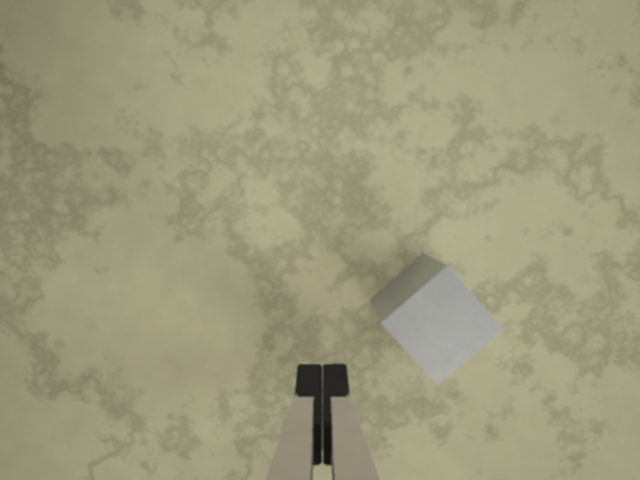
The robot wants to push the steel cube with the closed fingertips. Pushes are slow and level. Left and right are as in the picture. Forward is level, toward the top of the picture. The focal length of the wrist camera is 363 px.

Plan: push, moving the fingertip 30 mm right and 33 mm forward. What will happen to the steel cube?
It slides, and turns clockwise by about 40° (seen from above).

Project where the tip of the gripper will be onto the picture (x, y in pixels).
[418, 281]

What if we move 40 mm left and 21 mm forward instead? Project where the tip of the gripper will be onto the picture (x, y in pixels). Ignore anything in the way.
[192, 316]
